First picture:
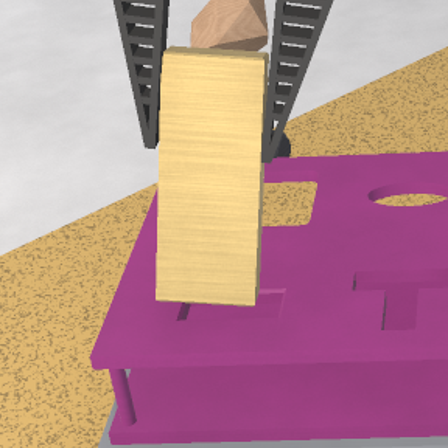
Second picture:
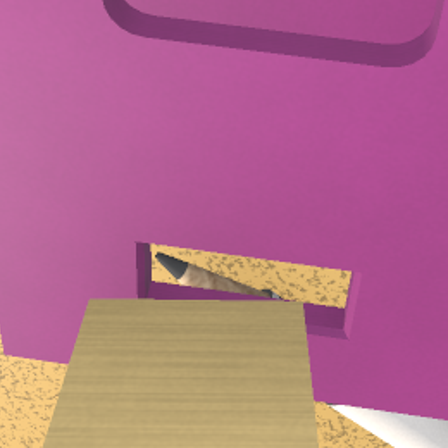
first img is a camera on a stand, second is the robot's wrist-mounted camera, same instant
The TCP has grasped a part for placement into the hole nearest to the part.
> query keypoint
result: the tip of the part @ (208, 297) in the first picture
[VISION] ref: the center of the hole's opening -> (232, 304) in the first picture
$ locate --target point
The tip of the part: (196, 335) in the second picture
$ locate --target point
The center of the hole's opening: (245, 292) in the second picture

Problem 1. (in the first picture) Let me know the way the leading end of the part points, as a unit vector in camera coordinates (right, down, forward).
[-0.07, 0.97, 0.24]
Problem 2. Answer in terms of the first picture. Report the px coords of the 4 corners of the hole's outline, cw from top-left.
(188, 293), (283, 290), (277, 315), (180, 318)
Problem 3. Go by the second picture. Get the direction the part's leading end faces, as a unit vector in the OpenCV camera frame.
[-0.03, -0.28, 0.96]
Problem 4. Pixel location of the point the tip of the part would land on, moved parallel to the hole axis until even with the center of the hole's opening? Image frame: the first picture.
(210, 312)
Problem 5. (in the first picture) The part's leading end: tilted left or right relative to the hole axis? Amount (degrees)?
left, 11°
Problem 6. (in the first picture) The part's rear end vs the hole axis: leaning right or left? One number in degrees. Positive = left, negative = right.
-11
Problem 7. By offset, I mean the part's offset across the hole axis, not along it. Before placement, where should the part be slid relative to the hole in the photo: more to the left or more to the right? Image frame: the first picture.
It should be slid more to the right.
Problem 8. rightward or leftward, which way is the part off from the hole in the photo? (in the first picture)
leftward
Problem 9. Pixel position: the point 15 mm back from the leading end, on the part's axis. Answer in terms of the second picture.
(189, 408)
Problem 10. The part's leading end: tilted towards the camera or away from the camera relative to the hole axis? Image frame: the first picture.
towards
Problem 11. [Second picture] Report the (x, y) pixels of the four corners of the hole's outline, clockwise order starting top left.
(142, 247), (354, 276), (343, 335), (143, 306)
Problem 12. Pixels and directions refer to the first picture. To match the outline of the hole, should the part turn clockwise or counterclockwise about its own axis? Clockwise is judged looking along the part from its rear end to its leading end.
clockwise
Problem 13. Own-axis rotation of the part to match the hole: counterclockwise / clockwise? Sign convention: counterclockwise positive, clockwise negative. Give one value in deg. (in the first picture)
-3
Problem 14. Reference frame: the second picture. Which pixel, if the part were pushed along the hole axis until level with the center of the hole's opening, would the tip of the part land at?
(203, 303)
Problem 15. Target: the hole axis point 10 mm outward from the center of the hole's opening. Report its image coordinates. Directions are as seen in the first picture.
(227, 279)
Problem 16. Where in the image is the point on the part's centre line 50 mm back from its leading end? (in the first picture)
(213, 146)
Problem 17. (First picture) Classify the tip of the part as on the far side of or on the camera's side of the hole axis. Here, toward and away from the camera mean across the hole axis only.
camera's side
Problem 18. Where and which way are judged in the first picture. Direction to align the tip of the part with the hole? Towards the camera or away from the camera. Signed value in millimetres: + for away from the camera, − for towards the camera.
2.2
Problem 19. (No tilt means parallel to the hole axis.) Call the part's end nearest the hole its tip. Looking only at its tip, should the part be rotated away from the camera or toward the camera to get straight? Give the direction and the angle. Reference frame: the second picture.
Toward the camera, 18°
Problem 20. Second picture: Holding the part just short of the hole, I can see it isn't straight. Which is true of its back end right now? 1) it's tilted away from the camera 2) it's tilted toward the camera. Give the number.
2
